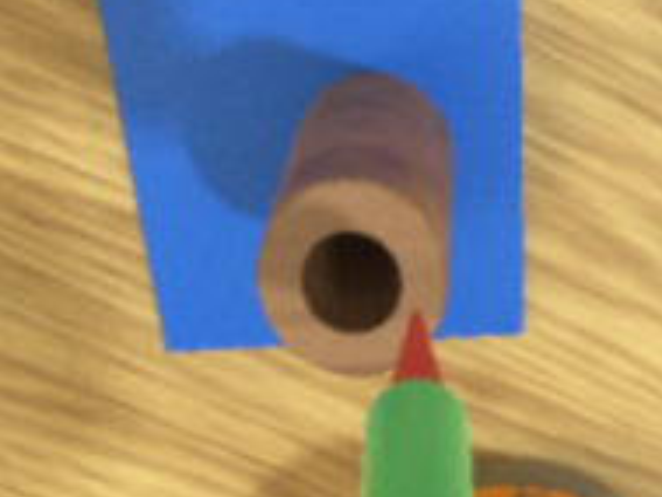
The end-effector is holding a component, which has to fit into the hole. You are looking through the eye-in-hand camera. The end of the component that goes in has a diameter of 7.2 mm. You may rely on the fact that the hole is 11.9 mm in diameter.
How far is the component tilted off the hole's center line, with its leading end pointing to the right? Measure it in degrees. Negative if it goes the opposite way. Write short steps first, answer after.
Leading end at [416, 318]
30 mm back along its center line: [416, 448]
If it were straight, that would be at [405, 445]
The difference has a component of 12.0 px to the right
At about 10.51 px/mm, that's 12.0 / 10.51 = 1.1 mm
Its rear end leans asin(1.1 / 30) = 2° that way, so its leading end points to the left
Answer: -2
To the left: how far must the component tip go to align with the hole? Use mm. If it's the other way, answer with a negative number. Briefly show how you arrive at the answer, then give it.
Leading end at [416, 318], hole at [351, 284]
Gap along the axis ≈ 11.3 mm
Pushed straight in, it lands at [420, 279]
Its miss has a component of 67.6 px to the right
Scale that way ≈ 8.59 px/mm
Offset = 67.6 / 8.59 = 7.9 mm
Answer: 7.9
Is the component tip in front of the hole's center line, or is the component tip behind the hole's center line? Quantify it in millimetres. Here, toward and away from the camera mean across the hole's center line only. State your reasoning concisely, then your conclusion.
Leading end at [416, 318], hole at [351, 284]
Gap along the axis ≈ 11.3 mm
Pushed straight in, it lands at [420, 279]
Its miss has a component of 16.6 px toward the viewer
Scale that way ≈ 8.72 px/mm
Offset = 16.6 / 8.72 = 1.9 mm
Answer: 1.9 mm in front
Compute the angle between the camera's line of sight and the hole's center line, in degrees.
21
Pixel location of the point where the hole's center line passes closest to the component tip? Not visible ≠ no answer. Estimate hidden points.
[344, 322]
